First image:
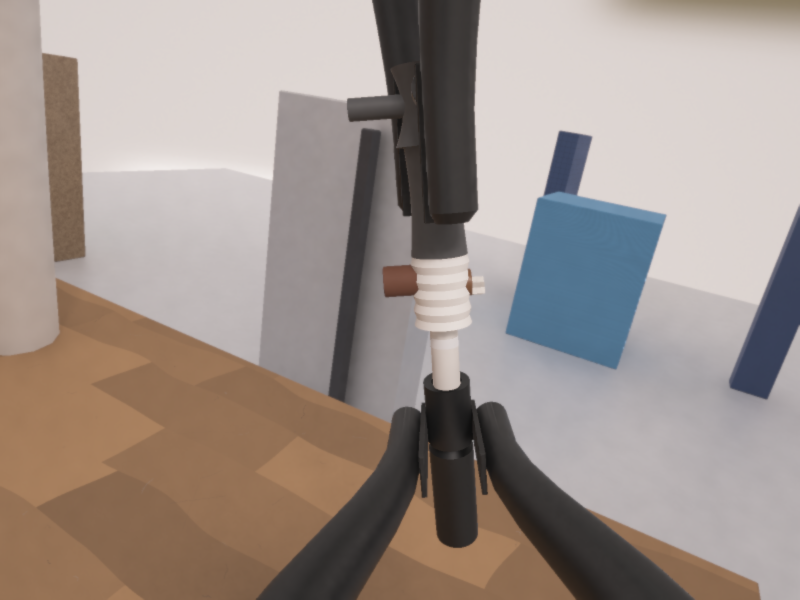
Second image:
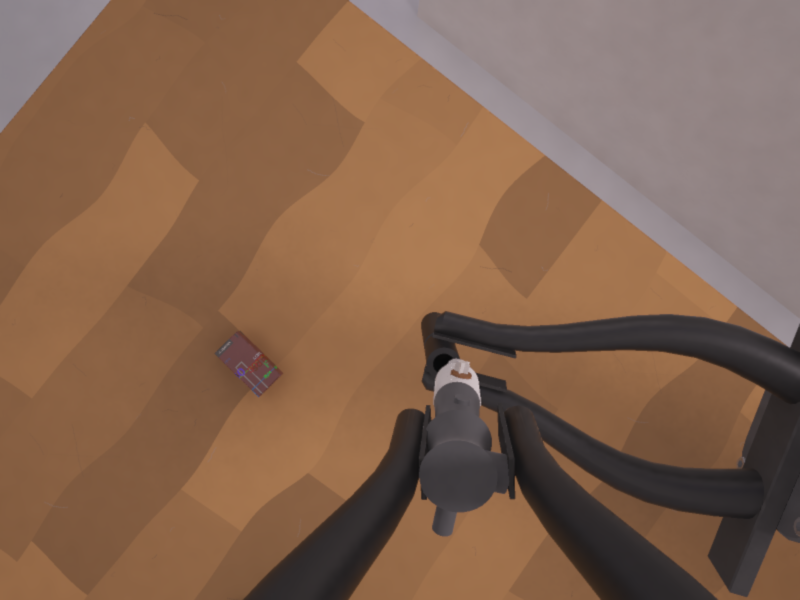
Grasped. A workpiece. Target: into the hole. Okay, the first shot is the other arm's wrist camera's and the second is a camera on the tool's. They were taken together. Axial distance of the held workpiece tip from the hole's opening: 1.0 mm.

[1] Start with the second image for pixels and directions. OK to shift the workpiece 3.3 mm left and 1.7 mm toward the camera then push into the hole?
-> Not yet. Tilt the workpiece's rear end 5 degrees right and 4 degrees away from the camera, pivoting on its tip. Then make that move, and guide it straight in.
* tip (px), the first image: [446, 385]
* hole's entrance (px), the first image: [446, 380]
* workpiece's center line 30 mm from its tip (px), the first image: [438, 241]
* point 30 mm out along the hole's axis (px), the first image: [436, 245]
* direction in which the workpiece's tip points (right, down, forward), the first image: [0.07, 0.97, 0.24]
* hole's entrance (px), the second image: [443, 364]
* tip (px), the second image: [456, 367]
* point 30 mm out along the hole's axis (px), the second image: [454, 407]
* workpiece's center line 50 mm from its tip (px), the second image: [457, 446]
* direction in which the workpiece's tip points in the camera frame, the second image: [0.09, -0.18, 0.98]
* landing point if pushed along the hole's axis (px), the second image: [456, 366]
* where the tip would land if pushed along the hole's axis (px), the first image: [447, 389]
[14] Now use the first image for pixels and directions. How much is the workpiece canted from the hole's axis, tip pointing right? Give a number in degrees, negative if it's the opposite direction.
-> -1
